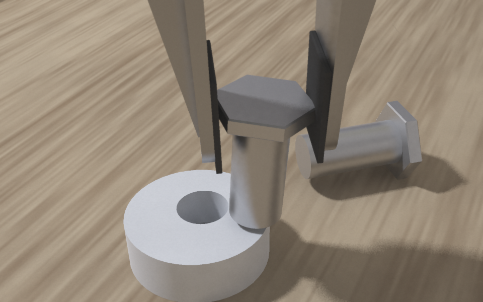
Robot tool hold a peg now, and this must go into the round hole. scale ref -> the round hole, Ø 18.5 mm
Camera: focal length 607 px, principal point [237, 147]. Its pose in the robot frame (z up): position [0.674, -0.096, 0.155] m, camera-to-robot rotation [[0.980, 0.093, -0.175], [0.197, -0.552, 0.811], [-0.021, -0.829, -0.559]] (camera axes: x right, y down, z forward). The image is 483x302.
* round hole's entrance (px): [202, 206]
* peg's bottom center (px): [255, 210]
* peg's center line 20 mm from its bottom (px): [259, 164]
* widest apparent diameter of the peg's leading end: 53 px
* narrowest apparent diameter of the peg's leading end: 35 px
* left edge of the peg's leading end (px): [229, 210]
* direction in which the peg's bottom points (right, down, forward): [-0.04, 0.82, 0.58]
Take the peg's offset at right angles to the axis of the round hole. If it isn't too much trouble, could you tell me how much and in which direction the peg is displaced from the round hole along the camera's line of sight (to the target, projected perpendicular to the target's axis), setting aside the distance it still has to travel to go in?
6 mm toward the camera
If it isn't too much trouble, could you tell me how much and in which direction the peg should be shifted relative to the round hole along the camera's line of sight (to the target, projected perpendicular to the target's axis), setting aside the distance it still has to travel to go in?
6 mm away from the camera
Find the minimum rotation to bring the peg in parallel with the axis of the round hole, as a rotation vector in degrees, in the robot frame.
[0, -4, 0]
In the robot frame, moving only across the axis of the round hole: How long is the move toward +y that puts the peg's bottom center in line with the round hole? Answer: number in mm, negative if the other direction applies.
2
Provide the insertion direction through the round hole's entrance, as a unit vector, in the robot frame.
[0.00, 0.00, -1.00]
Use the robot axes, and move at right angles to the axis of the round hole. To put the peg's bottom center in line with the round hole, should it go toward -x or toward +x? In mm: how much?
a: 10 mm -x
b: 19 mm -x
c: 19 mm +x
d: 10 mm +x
b
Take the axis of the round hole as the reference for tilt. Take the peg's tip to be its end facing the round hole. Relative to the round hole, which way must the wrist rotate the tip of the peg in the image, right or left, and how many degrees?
Right, 4 degrees
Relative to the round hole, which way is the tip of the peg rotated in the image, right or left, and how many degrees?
Left, 4 degrees
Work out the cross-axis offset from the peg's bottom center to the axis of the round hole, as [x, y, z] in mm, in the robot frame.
[-19.3, 1.5, 0.0]
